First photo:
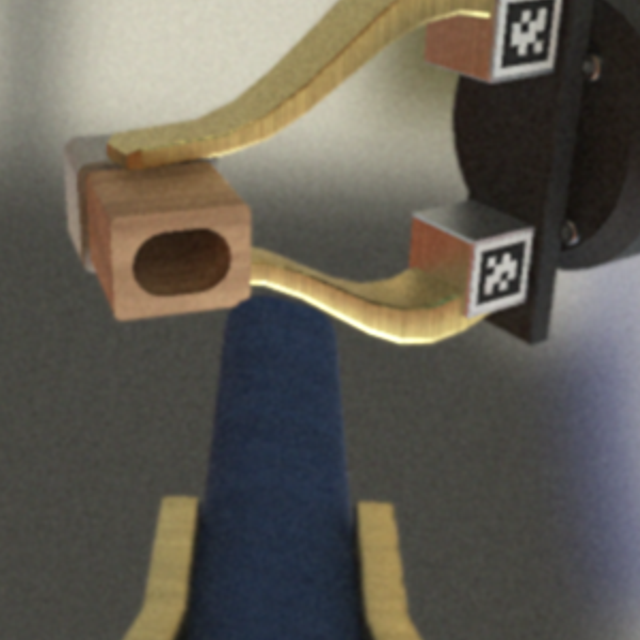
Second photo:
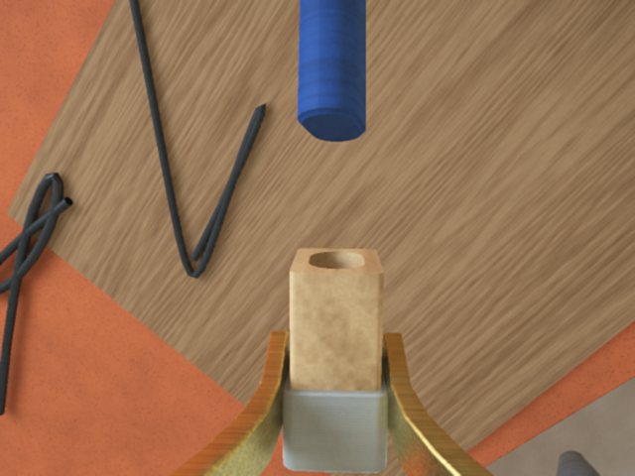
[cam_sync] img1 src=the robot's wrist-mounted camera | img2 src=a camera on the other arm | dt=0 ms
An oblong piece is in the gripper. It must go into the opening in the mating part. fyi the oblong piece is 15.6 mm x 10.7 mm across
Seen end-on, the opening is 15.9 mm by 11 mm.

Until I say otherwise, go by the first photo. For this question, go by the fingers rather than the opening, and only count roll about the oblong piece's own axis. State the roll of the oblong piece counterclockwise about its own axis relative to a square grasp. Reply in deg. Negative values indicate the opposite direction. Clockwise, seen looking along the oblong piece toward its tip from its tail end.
-17
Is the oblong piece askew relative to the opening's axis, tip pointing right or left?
right
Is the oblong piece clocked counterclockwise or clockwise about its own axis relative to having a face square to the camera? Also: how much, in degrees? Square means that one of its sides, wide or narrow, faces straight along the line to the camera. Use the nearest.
clockwise, 17 degrees
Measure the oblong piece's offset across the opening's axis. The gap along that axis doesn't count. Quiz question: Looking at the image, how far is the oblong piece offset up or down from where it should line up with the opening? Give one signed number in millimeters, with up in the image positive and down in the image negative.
-0.9 mm
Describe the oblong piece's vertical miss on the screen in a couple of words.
Too far down
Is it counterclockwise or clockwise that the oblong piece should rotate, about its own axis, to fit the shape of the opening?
counterclockwise
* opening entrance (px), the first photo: (182, 263)
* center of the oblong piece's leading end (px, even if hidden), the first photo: (280, 332)
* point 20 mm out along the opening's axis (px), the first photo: (216, 316)
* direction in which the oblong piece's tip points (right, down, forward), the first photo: [0.06, -0.44, 0.90]
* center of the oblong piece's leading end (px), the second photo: (332, 129)
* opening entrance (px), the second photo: (336, 259)
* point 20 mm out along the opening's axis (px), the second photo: (337, 158)
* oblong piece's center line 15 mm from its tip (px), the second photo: (333, 49)
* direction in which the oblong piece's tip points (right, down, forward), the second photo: [-0.02, 0.99, -0.15]
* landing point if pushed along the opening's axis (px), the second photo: (331, 268)
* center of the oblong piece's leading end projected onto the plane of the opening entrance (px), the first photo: (229, 263)
